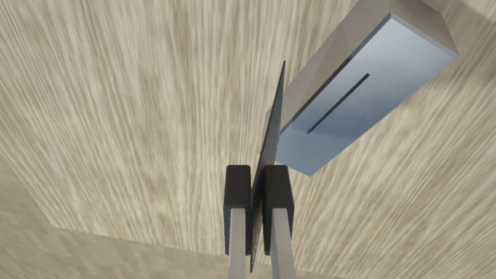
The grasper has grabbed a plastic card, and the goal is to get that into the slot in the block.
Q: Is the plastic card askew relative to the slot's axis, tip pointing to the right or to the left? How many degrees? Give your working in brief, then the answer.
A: Tip at (281, 103)
50 mm back along its center line: (266, 169)
If it were straight, that would be at (272, 176)
The difference has a component of 5.1 px to the left
At about 2.2 px/mm, that's 5.1 / 2.2 = 2.3 mm
Its back end leans asin(2.3 / 50) = 3° that way, so its tip points to the right
=> 3° right
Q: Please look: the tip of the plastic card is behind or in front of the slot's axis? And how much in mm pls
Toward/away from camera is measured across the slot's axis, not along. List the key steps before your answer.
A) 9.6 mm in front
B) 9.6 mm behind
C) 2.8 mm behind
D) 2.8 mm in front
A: Tip at (281, 103), slot at (335, 106)
Gap along the axis ≈ 9.7 mm
Pushed straight in, it lands at (282, 92)
Its miss has a component of 12.8 px toward the viewer
Scale that way ≈ 1.34 px/mm
Offset = 12.8 / 1.34 = 9.6 mm
=> A
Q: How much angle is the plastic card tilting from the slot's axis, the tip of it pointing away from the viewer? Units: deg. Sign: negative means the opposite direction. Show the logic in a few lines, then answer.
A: If it were straight, the plastic card would be seen about 42° from end-on
It's seen about 37° from end-on
Its back end leans 42 - 37 = 5° toward the viewer, so its tip points away from the viewer
=> 5
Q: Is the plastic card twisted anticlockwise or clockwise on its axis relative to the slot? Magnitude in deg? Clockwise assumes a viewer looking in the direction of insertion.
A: 29° anticlockwise
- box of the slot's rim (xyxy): [306, 73, 369, 134]
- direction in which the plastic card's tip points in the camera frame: [0.20, -0.67, 0.71]
